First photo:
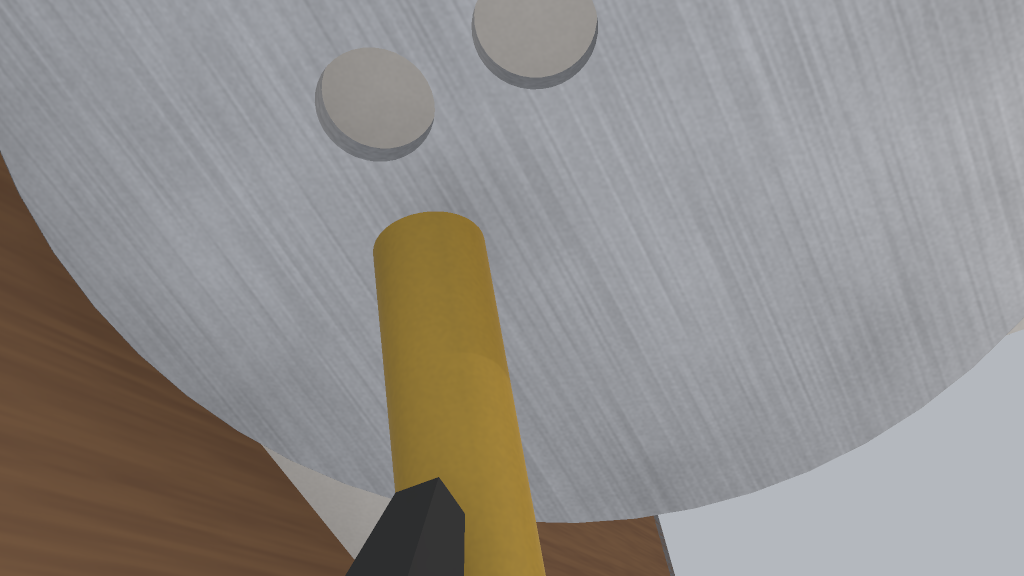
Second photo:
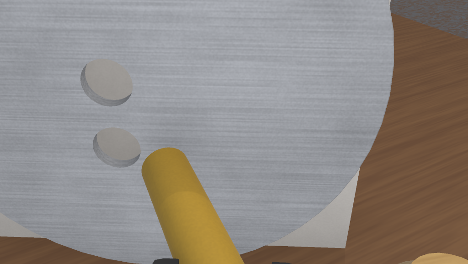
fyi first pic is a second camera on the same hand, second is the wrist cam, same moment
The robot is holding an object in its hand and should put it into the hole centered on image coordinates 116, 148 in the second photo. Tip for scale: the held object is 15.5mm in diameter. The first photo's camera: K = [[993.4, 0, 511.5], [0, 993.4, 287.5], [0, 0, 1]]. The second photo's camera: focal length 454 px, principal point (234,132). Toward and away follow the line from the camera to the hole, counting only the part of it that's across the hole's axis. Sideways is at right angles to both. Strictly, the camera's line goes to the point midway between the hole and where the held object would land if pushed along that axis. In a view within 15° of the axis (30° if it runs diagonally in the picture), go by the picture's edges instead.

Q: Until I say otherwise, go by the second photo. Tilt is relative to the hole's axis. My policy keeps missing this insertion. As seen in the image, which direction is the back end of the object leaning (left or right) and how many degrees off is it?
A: Right, 21.9 degrees
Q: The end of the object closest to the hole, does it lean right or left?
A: It leans left.
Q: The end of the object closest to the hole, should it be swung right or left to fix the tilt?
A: It should be swung right.
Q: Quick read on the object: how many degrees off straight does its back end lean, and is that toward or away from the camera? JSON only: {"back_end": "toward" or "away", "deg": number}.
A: {"back_end": "toward", "deg": 10.3}
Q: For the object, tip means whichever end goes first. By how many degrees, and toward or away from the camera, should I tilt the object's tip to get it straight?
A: 10.3 degrees, toward the camera.
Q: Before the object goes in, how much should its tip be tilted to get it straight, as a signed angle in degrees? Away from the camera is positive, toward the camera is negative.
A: -10.3°
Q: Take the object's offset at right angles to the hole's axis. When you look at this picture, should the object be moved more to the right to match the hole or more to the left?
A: left
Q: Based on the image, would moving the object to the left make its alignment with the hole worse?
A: No
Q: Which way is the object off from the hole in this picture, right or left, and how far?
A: Right, 17.3 mm
